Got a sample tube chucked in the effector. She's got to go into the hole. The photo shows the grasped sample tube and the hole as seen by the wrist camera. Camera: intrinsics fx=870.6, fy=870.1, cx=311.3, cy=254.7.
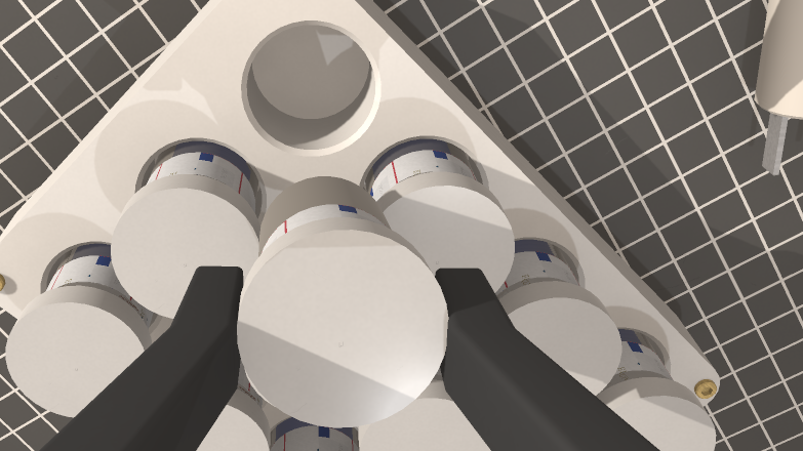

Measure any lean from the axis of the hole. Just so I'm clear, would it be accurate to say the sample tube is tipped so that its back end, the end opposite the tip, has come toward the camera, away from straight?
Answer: Yes

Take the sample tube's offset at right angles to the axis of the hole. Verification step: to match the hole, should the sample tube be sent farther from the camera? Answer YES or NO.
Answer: NO

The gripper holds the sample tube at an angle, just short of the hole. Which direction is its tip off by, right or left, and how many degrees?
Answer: Left, 2.5 degrees

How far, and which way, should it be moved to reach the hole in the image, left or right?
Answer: 2 mm left

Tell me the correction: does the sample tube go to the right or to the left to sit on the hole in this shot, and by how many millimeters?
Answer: To the left, 2 millimeters

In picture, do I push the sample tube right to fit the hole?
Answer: No
